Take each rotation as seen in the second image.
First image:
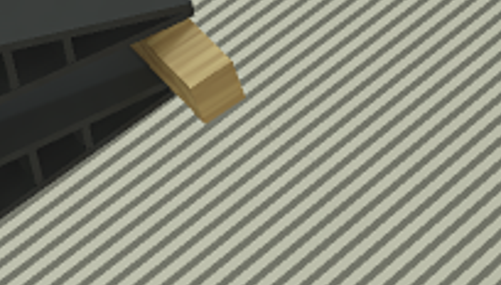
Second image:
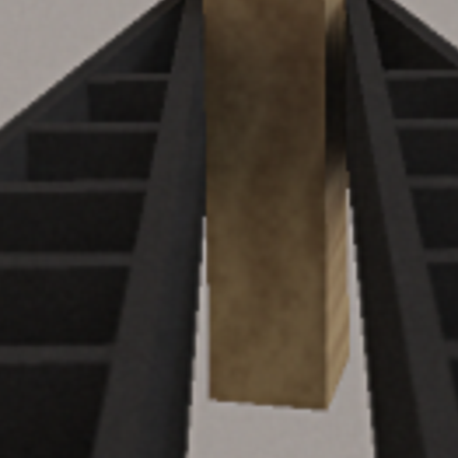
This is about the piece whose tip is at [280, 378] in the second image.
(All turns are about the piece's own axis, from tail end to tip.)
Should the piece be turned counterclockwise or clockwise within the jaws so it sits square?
counterclockwise
